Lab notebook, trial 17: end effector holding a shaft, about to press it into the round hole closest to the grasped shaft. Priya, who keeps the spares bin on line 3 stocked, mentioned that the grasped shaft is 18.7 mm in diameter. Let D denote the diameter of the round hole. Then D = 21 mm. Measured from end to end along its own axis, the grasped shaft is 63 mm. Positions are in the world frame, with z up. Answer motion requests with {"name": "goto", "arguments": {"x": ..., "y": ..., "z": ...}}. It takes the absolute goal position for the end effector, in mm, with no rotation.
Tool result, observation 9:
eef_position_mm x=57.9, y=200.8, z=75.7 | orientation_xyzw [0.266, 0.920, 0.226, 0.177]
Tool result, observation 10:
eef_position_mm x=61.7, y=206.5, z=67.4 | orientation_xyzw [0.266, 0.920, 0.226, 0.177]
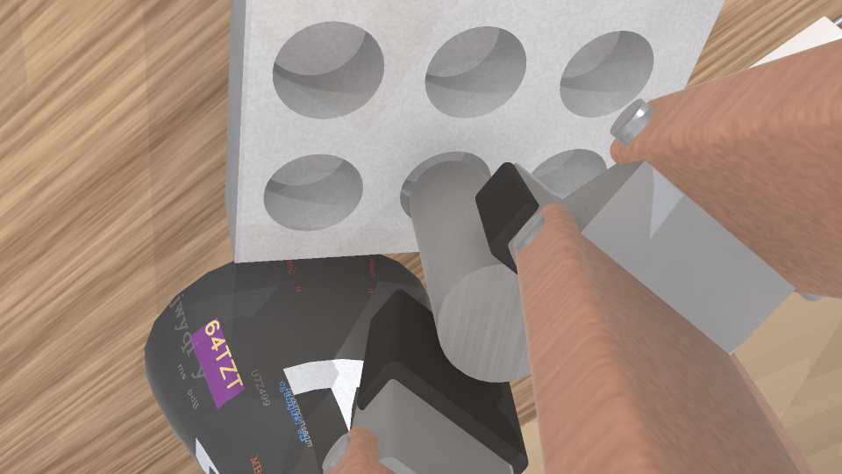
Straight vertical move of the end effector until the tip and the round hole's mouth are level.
{"name": "goto", "arguments": {"x": 61.7, "y": 206.5, "z": 62.9}}
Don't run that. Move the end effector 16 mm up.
{"name": "goto", "arguments": {"x": 61.7, "y": 206.5, "z": 83.4}}
